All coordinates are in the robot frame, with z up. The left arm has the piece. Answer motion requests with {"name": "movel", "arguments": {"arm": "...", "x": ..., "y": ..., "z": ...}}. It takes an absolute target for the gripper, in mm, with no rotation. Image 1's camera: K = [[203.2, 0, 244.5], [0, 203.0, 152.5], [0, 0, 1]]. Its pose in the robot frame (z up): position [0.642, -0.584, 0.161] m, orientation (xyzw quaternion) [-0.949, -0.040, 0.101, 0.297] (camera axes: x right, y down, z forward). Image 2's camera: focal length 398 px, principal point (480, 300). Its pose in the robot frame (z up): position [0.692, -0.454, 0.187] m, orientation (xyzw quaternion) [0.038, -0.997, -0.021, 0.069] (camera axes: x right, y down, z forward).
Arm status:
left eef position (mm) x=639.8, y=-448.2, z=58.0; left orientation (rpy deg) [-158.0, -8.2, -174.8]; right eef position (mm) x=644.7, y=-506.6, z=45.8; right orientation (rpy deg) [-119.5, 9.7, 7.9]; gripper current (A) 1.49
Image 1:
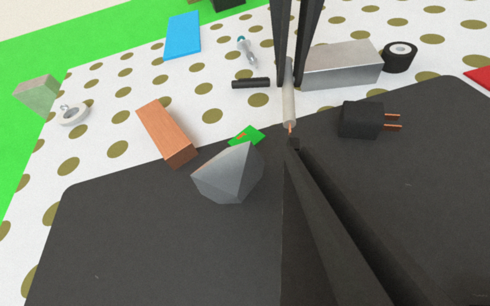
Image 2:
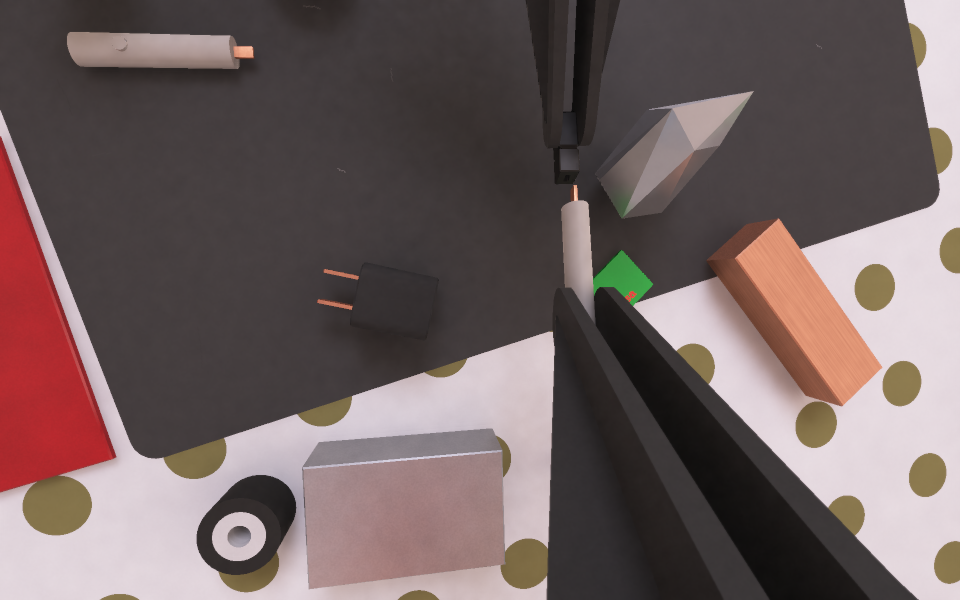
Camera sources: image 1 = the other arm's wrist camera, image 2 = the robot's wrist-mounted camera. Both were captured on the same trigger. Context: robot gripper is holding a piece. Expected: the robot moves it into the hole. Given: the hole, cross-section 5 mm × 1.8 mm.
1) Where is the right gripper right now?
x=644.7, y=-506.6, z=45.8
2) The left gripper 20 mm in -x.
{"name": "movel", "arguments": {"arm": "left", "x": 619.8, "y": -448.2, "z": 58.0}}
